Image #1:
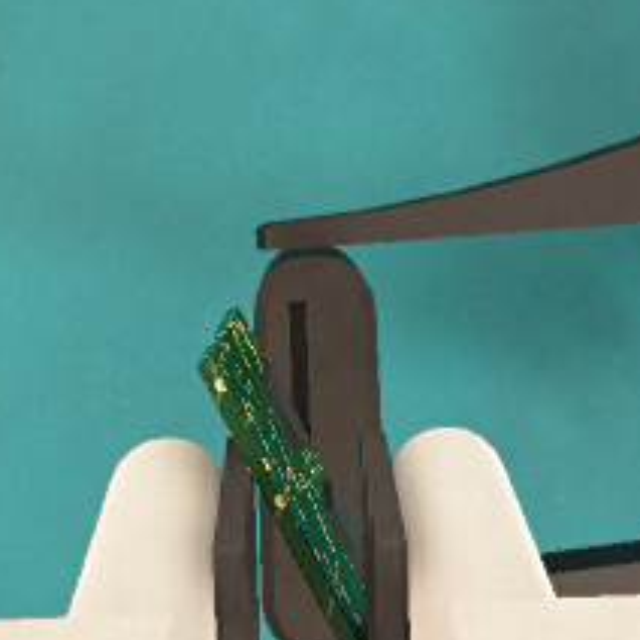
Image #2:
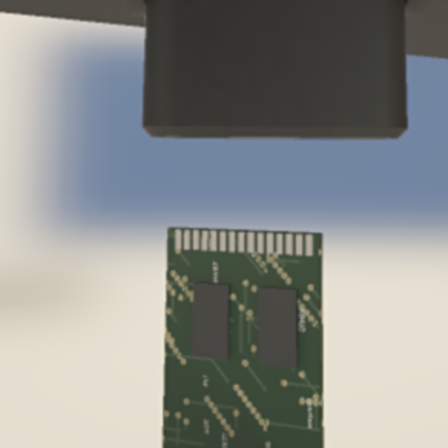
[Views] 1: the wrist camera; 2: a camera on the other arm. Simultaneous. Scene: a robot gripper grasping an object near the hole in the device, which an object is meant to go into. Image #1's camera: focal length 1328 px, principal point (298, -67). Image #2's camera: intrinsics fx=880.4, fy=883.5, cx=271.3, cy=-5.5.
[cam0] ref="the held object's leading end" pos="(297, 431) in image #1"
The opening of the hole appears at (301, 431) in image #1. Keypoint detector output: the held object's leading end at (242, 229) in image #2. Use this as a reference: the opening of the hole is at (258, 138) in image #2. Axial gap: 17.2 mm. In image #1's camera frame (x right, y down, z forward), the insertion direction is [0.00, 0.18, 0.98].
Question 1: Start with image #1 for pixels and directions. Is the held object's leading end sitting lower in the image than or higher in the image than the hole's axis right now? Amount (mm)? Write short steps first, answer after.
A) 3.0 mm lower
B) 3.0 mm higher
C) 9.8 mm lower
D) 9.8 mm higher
Tip at (297, 431), hole at (301, 431)
Gap along the axis ≈ 17.2 mm
Pushed straight in, it lands at (297, 407)
Its miss has a component of 23.9 px toward the top of the picture
Scale that way ≈ 7.93 px/mm
Offset = 23.9 / 7.93 = 3.0 mm
=> B

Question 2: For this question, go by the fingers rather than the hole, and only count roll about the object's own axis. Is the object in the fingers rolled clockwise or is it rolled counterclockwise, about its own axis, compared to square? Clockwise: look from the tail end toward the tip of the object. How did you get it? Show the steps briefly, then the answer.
Across its tip, its midline runs from (291, 434) to (302, 427)
Square in the fingers, that would run from (290, 431) to (303, 431)
So it's rolled about 27° counterclockwise
=> Counterclockwise

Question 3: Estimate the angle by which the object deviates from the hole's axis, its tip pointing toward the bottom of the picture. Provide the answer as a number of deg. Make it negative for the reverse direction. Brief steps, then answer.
Tip at (297, 431)
30 mm back along its center line: (296, 488)
If it were straight, that would be at (297, 487)
The difference has a component of 0.8 px toward the bottom of the picture
At about 10.83 px/mm, that's 0.8 / 10.83 = 0.1 mm
Its tail end leans asin(0.1 / 30) = 0° that way
=> 0

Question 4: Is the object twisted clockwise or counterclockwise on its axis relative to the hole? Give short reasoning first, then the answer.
Across its tip, its midline runs from (291, 434) to (302, 427)
Matched to the hole, that would run from (290, 431) to (303, 431)
So it's rolled about 27° counterclockwise
=> Counterclockwise
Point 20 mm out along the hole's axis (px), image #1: (302, 462)
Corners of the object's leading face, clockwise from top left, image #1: (226, 311), (238, 304), (369, 555), (357, 562)
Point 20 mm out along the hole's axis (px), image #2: (257, 245)
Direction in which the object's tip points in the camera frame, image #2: [0.00, -0.98, 0.19]
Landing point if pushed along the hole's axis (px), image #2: (243, 138)

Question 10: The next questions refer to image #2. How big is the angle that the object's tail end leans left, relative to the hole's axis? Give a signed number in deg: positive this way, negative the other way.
0
